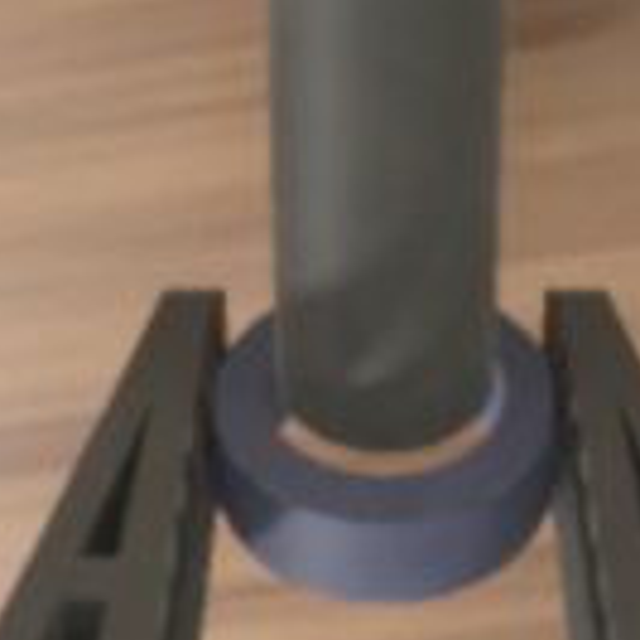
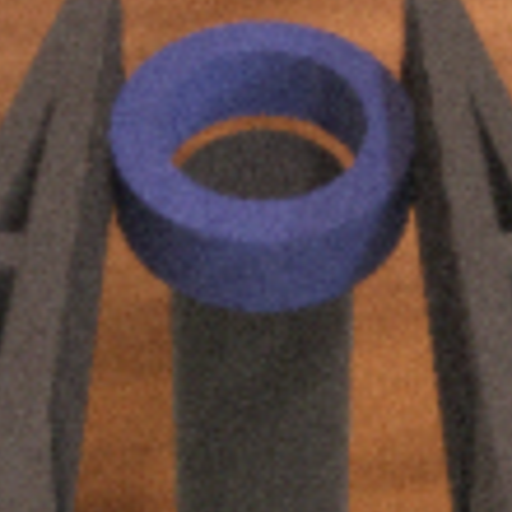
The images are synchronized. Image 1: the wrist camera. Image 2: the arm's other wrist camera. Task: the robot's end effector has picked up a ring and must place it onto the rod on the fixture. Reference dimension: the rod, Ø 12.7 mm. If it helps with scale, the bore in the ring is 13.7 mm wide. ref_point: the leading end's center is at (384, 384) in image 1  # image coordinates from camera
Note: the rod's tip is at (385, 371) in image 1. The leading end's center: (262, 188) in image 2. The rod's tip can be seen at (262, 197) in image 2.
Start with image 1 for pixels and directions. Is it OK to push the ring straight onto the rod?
Yes. It's lined up and straight, so guide it straight on.
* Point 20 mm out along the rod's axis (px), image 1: (385, 639)
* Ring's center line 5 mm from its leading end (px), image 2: (262, 128)
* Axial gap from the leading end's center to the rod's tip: 0.8 mm
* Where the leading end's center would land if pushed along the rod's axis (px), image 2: (262, 198)
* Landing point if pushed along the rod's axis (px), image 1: (384, 372)
